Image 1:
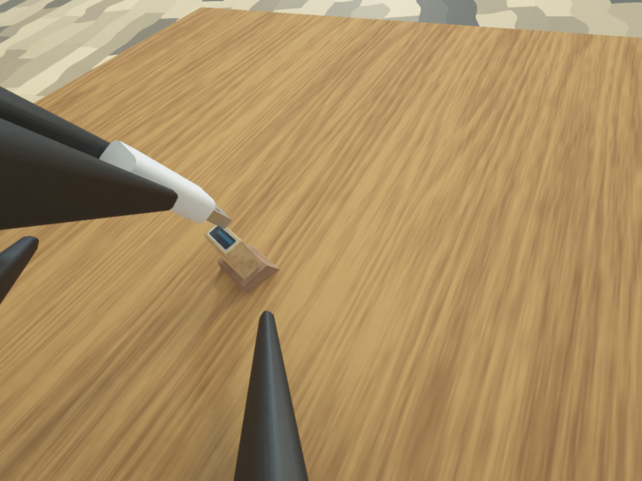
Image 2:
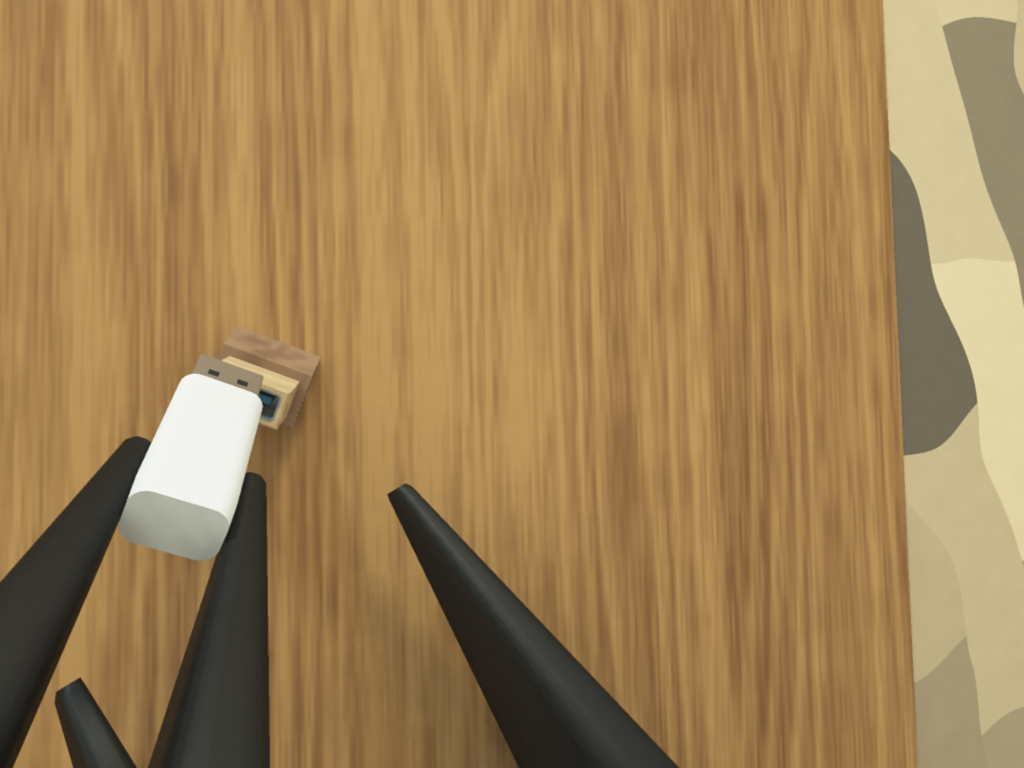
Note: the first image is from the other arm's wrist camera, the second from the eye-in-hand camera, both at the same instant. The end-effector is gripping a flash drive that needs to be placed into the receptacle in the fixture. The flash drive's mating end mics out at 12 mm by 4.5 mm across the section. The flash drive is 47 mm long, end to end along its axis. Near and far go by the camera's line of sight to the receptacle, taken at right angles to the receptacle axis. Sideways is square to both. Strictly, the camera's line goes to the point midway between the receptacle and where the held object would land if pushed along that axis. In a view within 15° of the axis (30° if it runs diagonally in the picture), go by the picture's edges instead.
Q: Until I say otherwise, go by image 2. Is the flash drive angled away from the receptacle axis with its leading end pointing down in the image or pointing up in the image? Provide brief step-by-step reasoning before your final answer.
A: Leading end at (229, 374)
30 mm back along its center line: (198, 460)
If it were straight, that would be at (193, 395)
The difference has a component of 66.5 px down in the image
At about 6.34 px/mm, that's 66.5 / 6.34 = 10.5 mm
Its tail end leans asin(10.5 / 30) = 20° that way, so its leading end points up in the image
=> up
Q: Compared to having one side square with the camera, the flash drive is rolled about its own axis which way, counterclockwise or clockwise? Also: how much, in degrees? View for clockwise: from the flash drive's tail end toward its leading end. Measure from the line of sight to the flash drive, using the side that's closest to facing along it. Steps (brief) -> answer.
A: Across its leading end, its midline runs from (197, 362) to (260, 384)
Square to the camera, that would run from (197, 363) to (260, 384)
So it's rolled about 2° clockwise
=> clockwise, 2°
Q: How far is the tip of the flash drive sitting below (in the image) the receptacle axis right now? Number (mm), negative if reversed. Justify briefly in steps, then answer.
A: Leading end at (229, 374), receptacle at (245, 397)
Gap along the axis ≈ 5.7 mm
Pushed straight in, it lands at (234, 370)
Its miss has a component of 27.3 px up in the image
Scale that way ≈ 5.05 px/mm
Offset = 27.3 / 5.05 = 5.4 mm
=> -5.4
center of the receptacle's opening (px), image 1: (222, 237)
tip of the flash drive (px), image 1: (219, 215)
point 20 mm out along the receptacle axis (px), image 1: (196, 202)
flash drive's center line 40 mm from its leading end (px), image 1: (136, 172)
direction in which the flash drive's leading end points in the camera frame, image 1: [0.38, 0.26, 0.89]
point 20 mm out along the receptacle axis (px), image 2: (226, 414)
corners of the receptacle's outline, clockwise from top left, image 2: (218, 374), (280, 397), (271, 420), (209, 398)
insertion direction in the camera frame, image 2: [-0.15, -0.12, 0.98]
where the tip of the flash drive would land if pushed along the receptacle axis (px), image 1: (225, 225)
